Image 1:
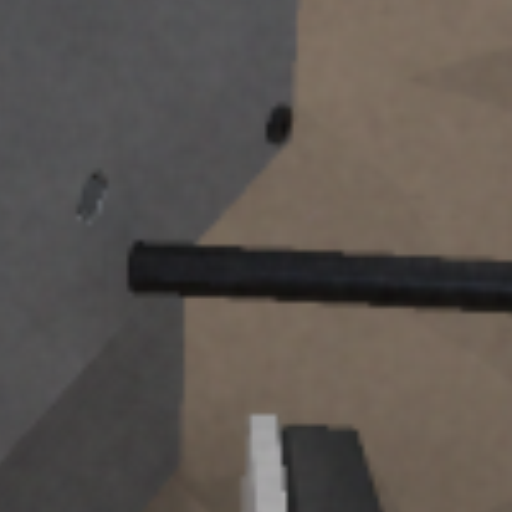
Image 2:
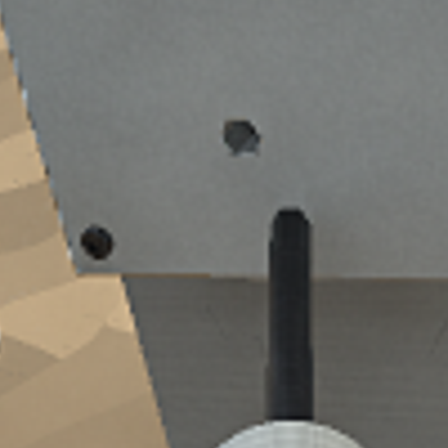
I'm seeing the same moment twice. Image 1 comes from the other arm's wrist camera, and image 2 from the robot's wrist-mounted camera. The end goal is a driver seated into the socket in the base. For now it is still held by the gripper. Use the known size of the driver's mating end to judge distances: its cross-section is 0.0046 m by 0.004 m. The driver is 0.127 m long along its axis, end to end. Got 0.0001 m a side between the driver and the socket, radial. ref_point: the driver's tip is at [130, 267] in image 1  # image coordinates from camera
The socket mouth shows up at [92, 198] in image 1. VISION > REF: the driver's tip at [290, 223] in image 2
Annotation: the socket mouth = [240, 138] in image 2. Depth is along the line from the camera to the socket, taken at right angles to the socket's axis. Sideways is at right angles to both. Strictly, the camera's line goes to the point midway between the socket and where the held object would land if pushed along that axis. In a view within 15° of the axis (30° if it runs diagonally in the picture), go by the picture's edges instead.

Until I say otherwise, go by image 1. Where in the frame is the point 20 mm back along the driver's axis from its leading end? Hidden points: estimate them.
[358, 279]

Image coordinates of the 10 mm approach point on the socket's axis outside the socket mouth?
[197, 232]

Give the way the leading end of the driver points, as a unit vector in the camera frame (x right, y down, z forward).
[-0.99, -0.06, 0.13]

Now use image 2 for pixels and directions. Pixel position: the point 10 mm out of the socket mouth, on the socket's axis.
[205, 181]

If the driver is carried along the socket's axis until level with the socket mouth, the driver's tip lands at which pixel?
[293, 218]

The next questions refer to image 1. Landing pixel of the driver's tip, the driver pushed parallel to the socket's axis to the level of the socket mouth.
[120, 263]

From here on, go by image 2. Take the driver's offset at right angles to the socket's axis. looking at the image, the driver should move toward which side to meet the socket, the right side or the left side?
the left side

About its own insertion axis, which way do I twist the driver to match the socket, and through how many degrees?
Counterclockwise, through 11 degrees.

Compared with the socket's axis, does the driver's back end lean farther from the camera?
no

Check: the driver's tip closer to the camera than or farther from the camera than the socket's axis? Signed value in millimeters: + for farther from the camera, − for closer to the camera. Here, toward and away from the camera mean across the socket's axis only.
3.6

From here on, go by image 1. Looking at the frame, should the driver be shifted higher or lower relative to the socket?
Higher

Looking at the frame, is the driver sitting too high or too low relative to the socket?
Too low
